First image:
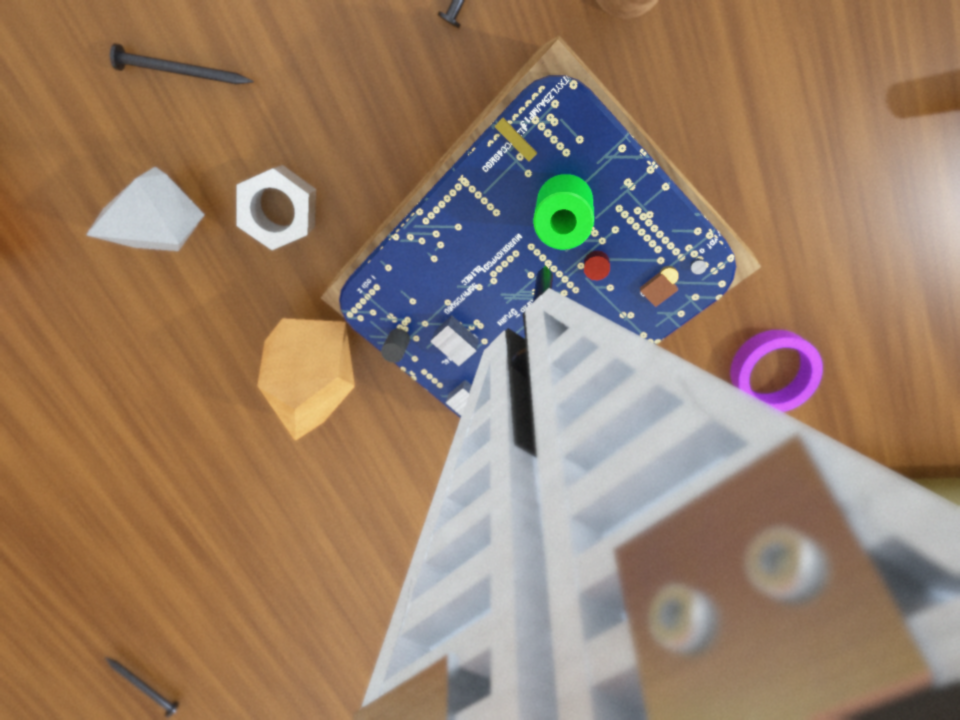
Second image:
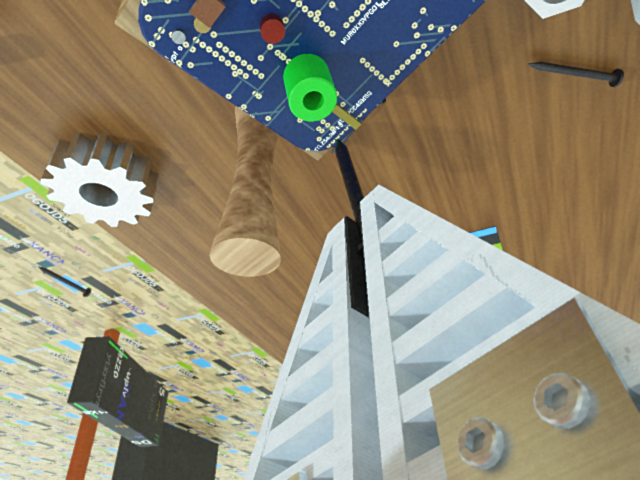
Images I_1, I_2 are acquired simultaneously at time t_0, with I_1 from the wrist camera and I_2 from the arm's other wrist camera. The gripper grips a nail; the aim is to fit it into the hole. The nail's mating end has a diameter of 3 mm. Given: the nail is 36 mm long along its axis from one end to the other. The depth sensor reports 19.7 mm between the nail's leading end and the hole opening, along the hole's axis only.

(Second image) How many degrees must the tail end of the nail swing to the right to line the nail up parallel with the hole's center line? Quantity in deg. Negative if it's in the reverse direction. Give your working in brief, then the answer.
Tip at (337, 139)
20 mm back along its center line: (356, 197)
If it were straight, that would be at (356, 197)
The difference has a component of 0.0 px to the right
At about 5.13 px/mm, that's 0.0 / 5.13 = 0.0 mm
Its tail end leans asin(0.0 / 20) = 0° that way
=> 0
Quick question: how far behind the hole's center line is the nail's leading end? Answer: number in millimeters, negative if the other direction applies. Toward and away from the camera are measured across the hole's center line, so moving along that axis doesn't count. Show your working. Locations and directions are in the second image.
The second image: tip at (337, 139), hole at (313, 100)
The first image: tip at (545, 266), hole at (563, 221)
Let g be the gap along the axis, d the offset away from the second image's camera, and s the offset to the right in the second image
s ≈ 2.9 mm
In the second image it looks 9.4 mm out along the axis: 0.52 g + 0.86 d - 0.02 s = 9.4
In the first image it looks 8.1 mm out along the axis: 0.34 g - 0.91 d + 0.23 s = 8.1
Solving: g = 19.6 mm, d = -0.8 mm
=> -0.8
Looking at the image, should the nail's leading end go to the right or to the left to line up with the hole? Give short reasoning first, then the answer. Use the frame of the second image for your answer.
Tip at (337, 139), hole at (313, 100)
Gap along the axis ≈ 19.7 mm
Pushed straight in, it lands at (323, 94)
Its miss has a component of 11.8 px to the right
Scale that way ≈ 4.0 px/mm
Offset = 11.8 / 4.0 = 3.0 mm
=> left
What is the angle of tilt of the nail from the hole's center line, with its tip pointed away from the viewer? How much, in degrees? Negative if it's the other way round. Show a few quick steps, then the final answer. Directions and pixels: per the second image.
If it were straight, the nail would be seen about 36° from end-on
It's seen about 36° from end-on
Its tail end leans 36 - 36 = 0°
=> 0
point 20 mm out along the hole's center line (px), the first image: (560, 259)
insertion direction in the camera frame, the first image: [0.14, -0.52, 0.84]
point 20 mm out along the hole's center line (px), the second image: (326, 146)
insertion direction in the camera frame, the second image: [-0.15, -0.71, 0.69]
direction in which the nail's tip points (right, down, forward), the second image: [-0.15, -0.71, 0.69]
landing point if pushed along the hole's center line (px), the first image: (550, 228)
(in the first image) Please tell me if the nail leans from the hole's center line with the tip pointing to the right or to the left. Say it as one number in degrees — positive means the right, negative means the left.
0
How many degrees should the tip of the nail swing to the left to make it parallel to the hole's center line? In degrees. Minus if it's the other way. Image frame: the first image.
0
